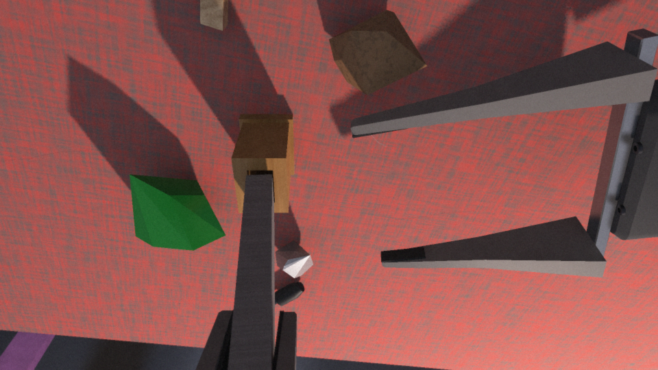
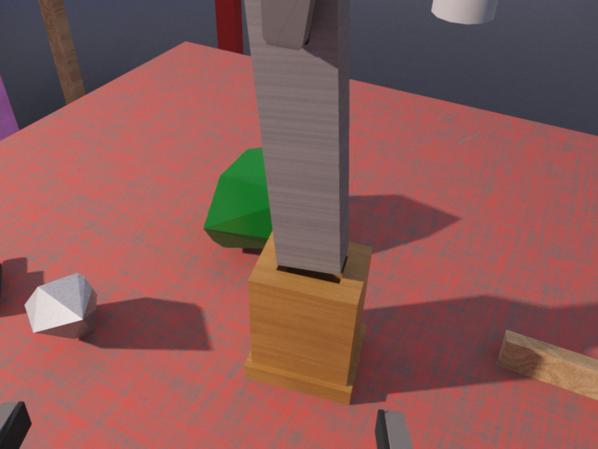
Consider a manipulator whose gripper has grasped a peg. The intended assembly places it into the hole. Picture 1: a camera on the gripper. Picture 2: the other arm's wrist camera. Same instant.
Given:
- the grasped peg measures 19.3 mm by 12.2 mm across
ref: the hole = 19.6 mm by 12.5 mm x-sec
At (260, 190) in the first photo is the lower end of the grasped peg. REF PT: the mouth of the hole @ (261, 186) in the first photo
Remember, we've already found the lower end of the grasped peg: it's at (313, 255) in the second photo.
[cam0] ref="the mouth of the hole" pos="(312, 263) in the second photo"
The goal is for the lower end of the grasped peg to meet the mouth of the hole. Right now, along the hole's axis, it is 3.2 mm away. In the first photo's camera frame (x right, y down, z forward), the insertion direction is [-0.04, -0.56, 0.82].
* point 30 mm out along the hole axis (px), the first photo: (254, 226)
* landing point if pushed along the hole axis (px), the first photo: (261, 186)
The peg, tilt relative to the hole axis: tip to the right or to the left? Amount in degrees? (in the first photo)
5° left
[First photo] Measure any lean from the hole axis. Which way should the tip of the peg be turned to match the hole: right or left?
Right
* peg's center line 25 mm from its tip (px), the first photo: (259, 226)
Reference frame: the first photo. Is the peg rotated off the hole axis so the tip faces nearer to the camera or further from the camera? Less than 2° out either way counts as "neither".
nearer
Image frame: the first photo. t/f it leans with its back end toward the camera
false
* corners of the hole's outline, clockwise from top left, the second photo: (287, 243), (348, 256), (339, 284), (275, 270)
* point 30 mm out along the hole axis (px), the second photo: (317, 182)
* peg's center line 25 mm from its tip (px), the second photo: (309, 190)
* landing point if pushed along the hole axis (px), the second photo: (312, 263)
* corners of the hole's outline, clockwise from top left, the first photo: (246, 170), (272, 170), (275, 202), (250, 202)
